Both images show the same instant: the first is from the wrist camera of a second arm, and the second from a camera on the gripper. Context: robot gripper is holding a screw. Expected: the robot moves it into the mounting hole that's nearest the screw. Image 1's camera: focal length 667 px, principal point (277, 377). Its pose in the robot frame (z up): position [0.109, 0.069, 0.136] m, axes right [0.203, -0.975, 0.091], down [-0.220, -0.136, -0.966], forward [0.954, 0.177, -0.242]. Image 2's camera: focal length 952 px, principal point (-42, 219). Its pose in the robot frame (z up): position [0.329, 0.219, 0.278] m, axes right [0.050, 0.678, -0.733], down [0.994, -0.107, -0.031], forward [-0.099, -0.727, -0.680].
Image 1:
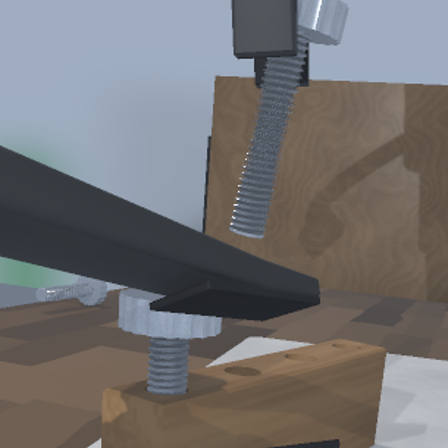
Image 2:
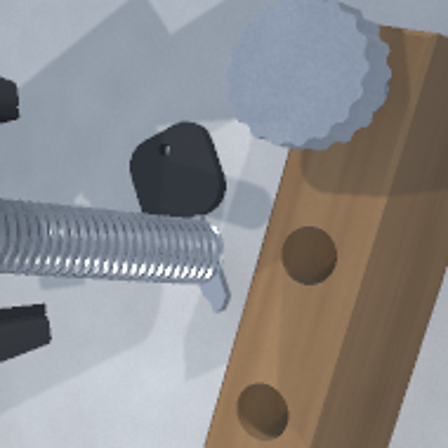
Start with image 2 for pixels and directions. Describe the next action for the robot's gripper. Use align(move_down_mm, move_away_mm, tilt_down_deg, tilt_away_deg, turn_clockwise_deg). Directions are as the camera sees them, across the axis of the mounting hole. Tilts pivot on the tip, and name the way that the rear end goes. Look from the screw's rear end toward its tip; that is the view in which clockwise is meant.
align(0.4, 2.4, 3, -10, 0)
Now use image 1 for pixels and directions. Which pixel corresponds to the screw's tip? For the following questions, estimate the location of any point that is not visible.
(246, 233)
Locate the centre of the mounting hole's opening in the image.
(242, 371)
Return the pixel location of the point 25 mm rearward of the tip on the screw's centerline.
(264, 153)
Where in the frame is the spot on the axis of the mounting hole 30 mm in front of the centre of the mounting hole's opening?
(249, 281)
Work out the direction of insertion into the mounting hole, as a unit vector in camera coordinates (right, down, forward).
[-0.09, 0.97, 0.24]
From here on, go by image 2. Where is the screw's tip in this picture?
(200, 252)
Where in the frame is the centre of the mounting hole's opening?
(308, 255)
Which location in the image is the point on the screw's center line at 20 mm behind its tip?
(118, 245)
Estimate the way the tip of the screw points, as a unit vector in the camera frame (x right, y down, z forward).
[0.84, 0.08, 0.54]
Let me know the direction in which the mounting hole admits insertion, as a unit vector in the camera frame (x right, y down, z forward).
[0.73, 0.03, 0.68]
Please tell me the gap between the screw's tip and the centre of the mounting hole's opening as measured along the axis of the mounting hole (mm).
45.2
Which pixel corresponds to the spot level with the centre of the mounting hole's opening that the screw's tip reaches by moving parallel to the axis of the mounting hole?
(319, 253)
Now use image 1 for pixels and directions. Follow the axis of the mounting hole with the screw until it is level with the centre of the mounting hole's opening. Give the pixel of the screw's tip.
(235, 370)
